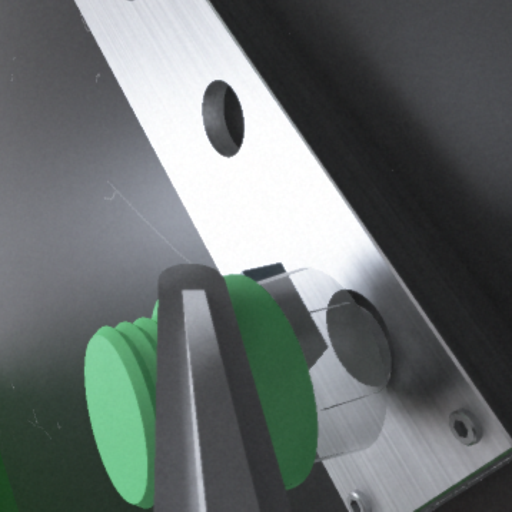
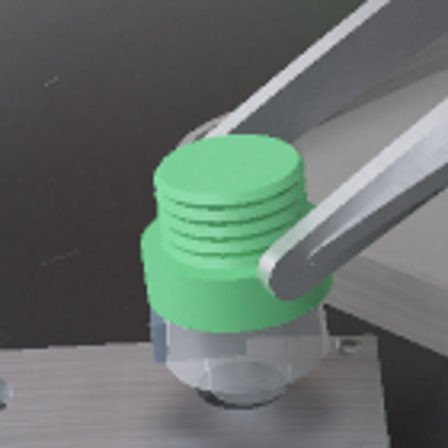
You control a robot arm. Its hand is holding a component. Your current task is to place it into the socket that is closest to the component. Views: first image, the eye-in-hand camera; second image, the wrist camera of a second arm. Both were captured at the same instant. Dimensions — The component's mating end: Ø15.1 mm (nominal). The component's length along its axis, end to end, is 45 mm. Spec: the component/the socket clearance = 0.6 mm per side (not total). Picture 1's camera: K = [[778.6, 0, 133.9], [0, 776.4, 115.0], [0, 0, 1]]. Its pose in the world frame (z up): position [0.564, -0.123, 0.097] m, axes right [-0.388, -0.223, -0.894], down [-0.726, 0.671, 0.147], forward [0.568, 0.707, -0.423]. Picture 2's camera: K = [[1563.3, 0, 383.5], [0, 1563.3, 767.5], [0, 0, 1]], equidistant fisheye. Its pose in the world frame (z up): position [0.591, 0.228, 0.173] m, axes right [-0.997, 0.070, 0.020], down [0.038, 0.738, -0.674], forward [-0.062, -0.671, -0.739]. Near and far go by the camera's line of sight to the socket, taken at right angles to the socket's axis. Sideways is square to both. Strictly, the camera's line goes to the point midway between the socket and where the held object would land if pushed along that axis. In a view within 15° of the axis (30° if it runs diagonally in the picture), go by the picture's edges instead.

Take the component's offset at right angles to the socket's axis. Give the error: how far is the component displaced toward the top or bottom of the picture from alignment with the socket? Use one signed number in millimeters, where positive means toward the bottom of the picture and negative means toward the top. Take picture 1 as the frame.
+1.6 mm
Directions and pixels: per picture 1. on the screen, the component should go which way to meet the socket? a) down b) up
b
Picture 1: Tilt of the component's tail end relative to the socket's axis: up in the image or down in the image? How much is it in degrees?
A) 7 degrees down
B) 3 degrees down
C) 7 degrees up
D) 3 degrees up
D
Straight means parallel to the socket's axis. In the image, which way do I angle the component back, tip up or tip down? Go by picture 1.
Tip up
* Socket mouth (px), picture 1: (358, 337)
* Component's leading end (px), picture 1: (361, 347)
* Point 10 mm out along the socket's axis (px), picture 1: (310, 353)
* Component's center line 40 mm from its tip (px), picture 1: (143, 408)
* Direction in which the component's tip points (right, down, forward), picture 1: [0.91, -0.11, 0.39]
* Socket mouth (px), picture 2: (241, 384)
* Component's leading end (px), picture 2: (250, 382)
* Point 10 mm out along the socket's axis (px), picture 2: (239, 339)
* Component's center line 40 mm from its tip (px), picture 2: (231, 188)
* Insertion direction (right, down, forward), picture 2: [-0.02, 0.67, 0.74]
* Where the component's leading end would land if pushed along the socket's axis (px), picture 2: (250, 384)
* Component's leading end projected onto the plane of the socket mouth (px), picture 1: (363, 346)
